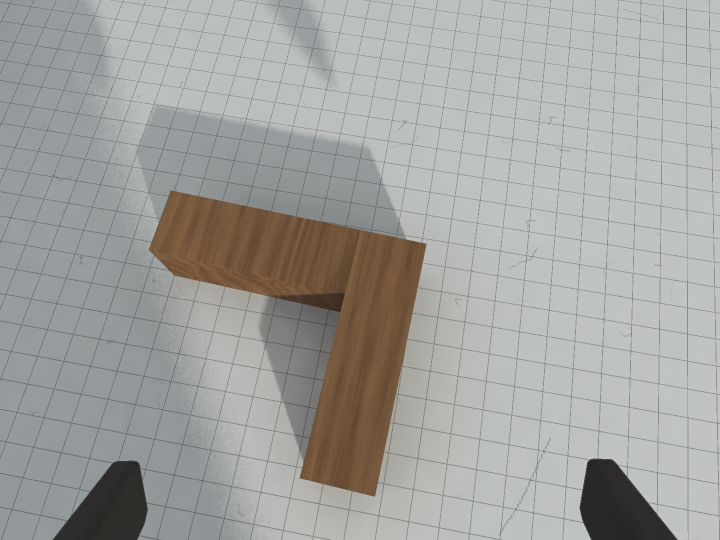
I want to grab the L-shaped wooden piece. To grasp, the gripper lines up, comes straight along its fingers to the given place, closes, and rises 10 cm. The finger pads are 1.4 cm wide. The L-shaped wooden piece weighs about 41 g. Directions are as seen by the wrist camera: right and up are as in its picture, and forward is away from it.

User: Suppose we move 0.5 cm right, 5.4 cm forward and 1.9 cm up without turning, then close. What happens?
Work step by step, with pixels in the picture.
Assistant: Open fingertips: [239, 339] and [524, 338]
Their height above the table: 3.4 cm
Way in: clear.
Between the pads: nothing. They close 0.6 cm short of it.
Answer: The fingers miss it, and close on air.
